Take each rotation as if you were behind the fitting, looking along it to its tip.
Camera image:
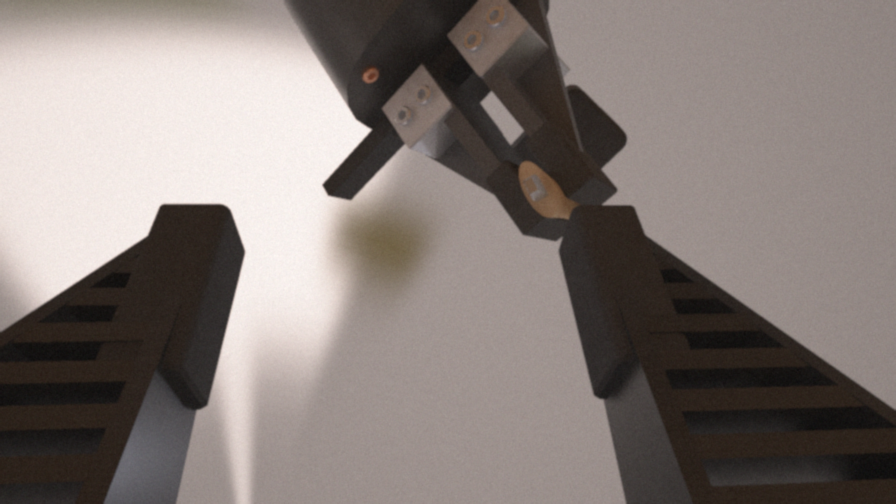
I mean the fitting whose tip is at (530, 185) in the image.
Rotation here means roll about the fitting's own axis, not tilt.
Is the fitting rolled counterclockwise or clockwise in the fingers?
Counterclockwise
